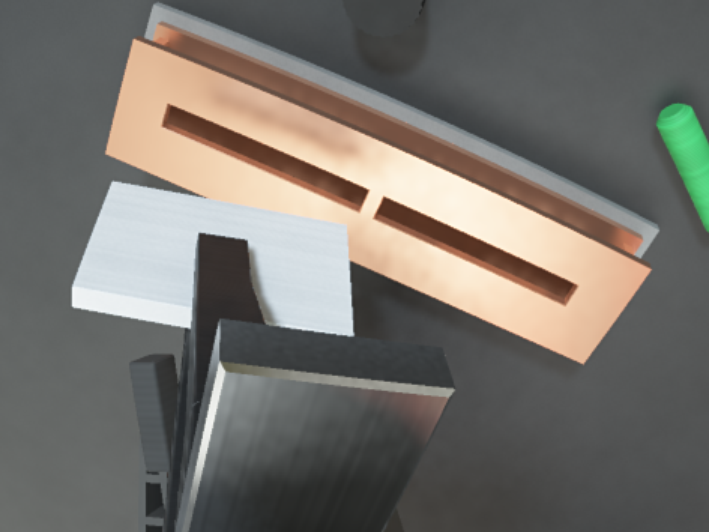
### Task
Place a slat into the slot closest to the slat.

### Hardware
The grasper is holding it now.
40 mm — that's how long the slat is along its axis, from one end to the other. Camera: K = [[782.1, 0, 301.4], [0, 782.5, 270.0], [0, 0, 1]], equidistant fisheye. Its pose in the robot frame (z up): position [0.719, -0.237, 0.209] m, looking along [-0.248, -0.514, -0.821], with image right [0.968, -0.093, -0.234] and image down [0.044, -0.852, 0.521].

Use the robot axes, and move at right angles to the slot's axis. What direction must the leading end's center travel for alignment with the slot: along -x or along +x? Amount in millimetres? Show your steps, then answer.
Move right ≈ 0.8 mm, along [1.00, -0.10, 0.00]
Move toward the bottom of the picture ≈ -2.2 mm, along [-0.10, -1.00, 0.00]
x: 0.8 × 1.0 + -2.2 × -0.1 = 1.0 mm
Answer: 1.0 mm +x

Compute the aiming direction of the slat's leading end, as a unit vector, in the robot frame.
[-0.21, 0.12, -0.97]

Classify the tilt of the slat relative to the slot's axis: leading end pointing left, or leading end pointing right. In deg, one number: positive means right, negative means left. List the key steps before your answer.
Leading end at [228, 211]
10 mm back along its center line: [224, 235]
If it were straight, that would be at [214, 231]
The difference has a component of 9.1 px right
At about 4.09 px/mm, that's 9.1 / 4.09 = 2.2 mm
Its tail end leans asin(2.2 / 10) = 13° that way, so its leading end points left
Answer: -13

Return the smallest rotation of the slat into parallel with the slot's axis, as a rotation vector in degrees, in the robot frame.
[-7, -12, 0]

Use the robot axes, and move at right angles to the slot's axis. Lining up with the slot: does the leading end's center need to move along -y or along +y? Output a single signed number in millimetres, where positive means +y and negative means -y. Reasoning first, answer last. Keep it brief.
Move right ≈ 0.8 mm, along [1.00, -0.10, 0.00]
Move toward the bottom of the picture ≈ -2.2 mm, along [-0.10, -1.00, 0.00]
y: 0.8 × -0.1 + -2.2 × -1.0 = 2.1 mm
Answer: 2.1

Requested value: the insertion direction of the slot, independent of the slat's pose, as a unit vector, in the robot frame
[0.00, 0.00, -1.00]

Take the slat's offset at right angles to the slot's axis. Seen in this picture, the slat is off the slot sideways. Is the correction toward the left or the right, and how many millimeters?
Toward the right, 0.8 mm

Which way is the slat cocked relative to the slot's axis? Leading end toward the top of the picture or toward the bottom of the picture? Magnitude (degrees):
6° up

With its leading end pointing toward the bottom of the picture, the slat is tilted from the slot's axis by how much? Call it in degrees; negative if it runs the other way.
-6

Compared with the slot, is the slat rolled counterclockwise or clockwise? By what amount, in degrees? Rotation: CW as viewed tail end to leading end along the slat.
6° counterclockwise

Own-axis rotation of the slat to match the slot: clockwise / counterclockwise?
Clockwise

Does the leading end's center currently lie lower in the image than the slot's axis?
Yes

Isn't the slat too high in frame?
No

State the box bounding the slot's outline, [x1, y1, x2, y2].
[161, 104, 369, 212]

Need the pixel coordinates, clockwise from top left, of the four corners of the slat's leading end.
[112, 180], [346, 224], [341, 242], [110, 199]

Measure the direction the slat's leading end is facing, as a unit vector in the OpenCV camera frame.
[0.01, -0.62, 0.79]

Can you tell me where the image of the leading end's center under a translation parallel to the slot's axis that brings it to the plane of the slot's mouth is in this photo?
[260, 164]
